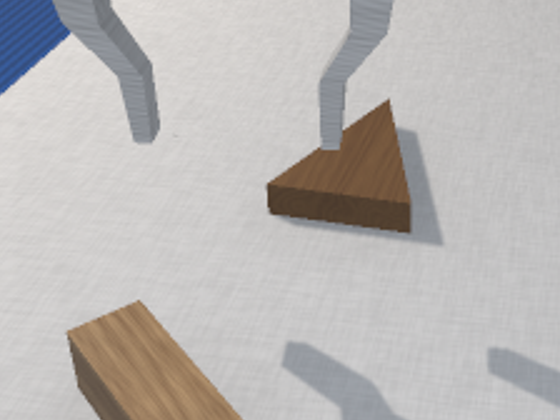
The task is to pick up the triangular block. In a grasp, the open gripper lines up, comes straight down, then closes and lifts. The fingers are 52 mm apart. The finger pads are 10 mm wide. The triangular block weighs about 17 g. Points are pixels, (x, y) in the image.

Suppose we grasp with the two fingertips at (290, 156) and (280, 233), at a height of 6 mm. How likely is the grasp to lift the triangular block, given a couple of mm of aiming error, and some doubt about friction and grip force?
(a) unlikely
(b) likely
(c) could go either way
c
